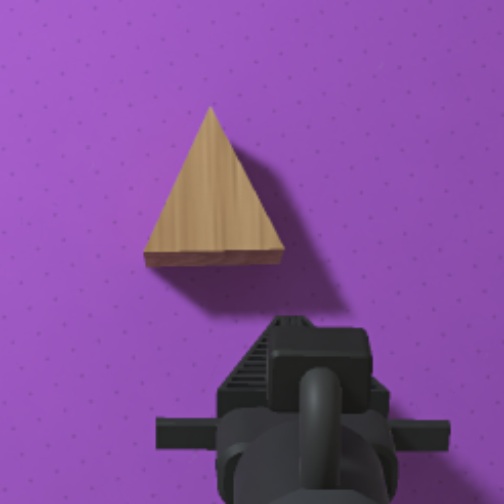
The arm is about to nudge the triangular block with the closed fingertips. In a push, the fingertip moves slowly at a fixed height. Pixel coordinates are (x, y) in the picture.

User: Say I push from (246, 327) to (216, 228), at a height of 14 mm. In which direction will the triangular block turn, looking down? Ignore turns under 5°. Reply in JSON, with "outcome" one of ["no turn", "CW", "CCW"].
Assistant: {"outcome": "no turn"}
